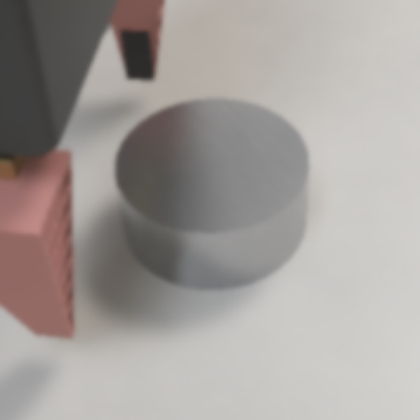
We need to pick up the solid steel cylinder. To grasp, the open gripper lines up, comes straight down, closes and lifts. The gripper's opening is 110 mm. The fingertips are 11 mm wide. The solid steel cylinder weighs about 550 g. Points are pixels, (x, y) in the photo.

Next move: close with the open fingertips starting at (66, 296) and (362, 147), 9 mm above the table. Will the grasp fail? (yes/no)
no
